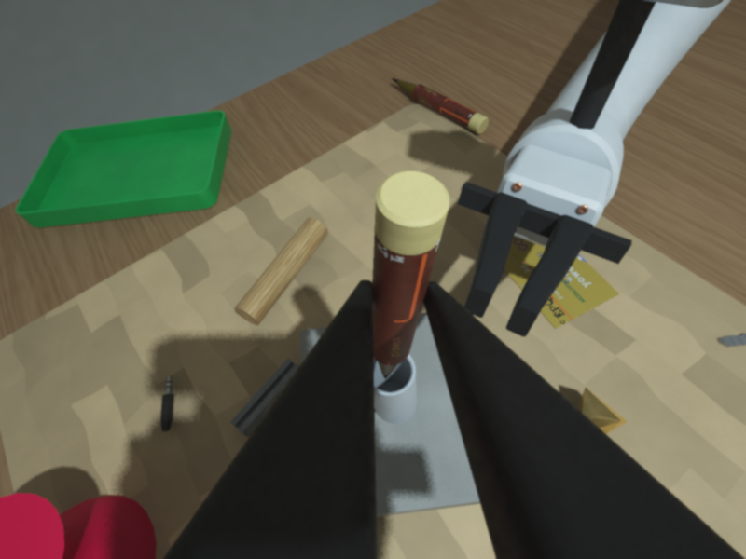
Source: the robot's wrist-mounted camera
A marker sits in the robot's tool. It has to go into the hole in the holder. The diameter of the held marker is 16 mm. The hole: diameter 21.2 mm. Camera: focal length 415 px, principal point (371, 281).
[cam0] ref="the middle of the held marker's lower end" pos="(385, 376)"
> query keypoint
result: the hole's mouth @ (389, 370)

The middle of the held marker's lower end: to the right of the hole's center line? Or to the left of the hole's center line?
left
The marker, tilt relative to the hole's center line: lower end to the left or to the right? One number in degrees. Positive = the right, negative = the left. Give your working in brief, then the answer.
Lower end at (385, 376)
50 mm back along its center line: (392, 333)
If it were straight, that would be at (375, 328)
The difference has a component of 15.4 px to the right
At about 2.74 px/mm, that's 15.4 / 2.74 = 5.6 mm
Its tail end leans asin(5.6 / 50) = 6° that way, so its lower end points to the left
Answer: -6
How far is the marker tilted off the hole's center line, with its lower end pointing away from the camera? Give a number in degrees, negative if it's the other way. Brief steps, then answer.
Lower end at (385, 376)
50 mm back along its center line: (392, 333)
If it were straight, that would be at (375, 328)
The difference has a component of 6.9 px nearer to the camera
At about 2.46 px/mm, that's 6.9 / 2.46 = 2.8 mm
Its tail end leans asin(2.8 / 50) = 3° that way, so its lower end points further from the camera
Answer: 3
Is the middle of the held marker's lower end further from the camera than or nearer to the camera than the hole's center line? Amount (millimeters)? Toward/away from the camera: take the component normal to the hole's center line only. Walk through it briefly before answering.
Lower end at (385, 376), hole at (389, 370)
Gap along the axis ≈ 7.1 mm
Pushed straight in, it lands at (386, 382)
Its miss has a component of 10.9 px nearer to the camera
Scale that way ≈ 1.98 px/mm
Offset = 10.9 / 1.98 = 5.5 mm
Answer: nearer, 5.5 mm
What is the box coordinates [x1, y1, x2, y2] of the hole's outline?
[368, 350, 411, 391]
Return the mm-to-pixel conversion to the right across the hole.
2.0
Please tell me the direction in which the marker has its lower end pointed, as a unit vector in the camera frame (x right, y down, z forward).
[-0.02, 0.52, 0.86]
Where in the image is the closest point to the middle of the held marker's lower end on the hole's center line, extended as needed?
(388, 364)
